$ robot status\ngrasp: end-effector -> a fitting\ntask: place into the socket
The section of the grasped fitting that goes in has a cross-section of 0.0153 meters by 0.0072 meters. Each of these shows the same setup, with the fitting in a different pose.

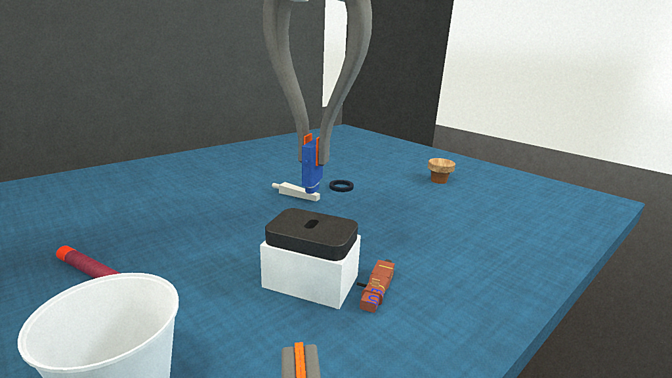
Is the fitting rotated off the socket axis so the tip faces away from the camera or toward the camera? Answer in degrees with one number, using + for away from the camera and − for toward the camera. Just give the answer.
0.0

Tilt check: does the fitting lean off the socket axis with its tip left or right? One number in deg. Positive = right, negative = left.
0.0

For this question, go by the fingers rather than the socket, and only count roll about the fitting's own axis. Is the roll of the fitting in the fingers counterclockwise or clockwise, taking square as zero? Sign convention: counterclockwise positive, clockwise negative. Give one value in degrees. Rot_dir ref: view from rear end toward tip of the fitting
0.0

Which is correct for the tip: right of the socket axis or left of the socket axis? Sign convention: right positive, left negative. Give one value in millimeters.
0.0

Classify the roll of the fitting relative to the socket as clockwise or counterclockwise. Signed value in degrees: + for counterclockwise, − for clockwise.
0.0

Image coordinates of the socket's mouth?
(311, 224)

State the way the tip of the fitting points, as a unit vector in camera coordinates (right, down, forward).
[-0.03, 0.92, 0.39]

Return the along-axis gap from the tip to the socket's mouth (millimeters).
28.6 mm

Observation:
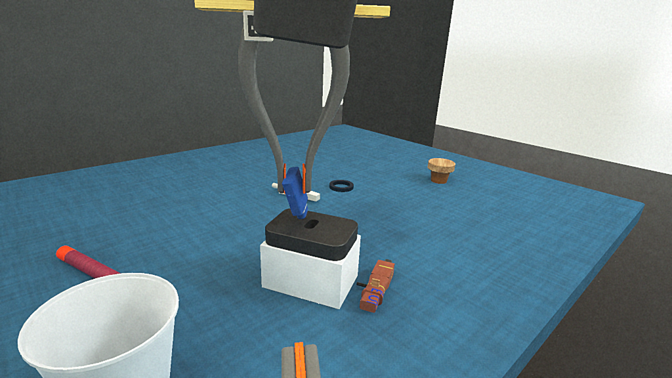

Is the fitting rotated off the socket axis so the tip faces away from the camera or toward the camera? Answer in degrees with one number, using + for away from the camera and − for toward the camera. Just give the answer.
9.7

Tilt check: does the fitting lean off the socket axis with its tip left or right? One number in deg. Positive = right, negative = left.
15.0

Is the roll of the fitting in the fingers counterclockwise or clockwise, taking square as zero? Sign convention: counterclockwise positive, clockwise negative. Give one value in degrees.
-15.8

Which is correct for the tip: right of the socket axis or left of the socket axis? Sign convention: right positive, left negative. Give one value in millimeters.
-7.0

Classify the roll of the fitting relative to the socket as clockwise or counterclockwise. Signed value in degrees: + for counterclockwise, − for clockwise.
10.3

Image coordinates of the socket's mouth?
(311, 224)

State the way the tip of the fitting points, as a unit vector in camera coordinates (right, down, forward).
[0.22, 0.82, 0.53]

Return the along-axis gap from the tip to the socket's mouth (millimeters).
4.4 mm

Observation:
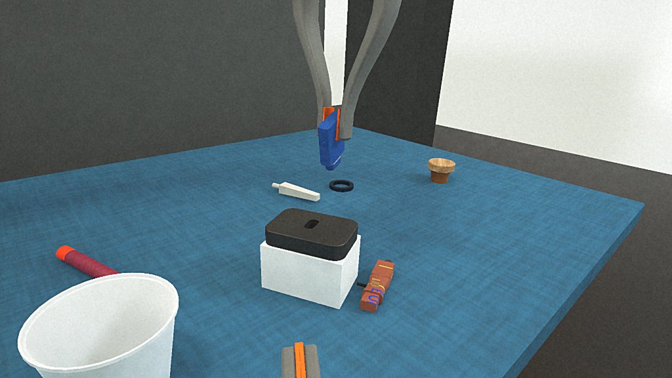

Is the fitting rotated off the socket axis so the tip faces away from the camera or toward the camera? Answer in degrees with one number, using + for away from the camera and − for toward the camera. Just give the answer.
17.9

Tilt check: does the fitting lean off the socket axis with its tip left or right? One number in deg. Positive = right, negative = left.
4.9

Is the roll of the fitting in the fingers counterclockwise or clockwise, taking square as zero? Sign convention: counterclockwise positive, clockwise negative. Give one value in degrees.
2.7

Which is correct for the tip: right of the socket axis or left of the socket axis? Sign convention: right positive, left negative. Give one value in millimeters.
14.8

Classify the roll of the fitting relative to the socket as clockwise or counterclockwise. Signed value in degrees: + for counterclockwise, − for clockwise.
-7.6

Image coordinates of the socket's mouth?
(311, 224)

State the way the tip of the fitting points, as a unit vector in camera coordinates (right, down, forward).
[0.05, 0.76, 0.65]

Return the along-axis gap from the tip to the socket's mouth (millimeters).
51.0 mm

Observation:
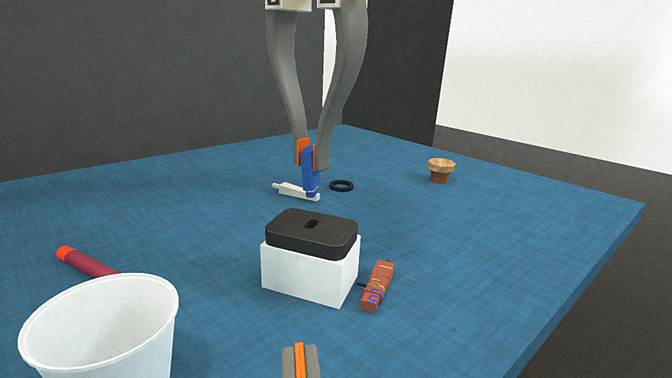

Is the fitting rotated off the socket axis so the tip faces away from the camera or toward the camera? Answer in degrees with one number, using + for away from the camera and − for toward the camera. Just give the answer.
-2.7

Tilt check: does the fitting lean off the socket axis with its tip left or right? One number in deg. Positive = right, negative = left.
4.1

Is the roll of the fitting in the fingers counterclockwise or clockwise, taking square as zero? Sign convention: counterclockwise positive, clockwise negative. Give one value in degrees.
29.0

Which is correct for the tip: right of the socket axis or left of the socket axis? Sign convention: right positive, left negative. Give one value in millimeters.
0.0

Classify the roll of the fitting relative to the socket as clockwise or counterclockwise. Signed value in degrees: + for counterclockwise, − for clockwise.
8.3

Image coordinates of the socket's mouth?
(311, 224)

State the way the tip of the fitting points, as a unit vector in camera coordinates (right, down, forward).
[0.04, 0.94, 0.35]

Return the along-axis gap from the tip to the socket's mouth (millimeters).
23.0 mm
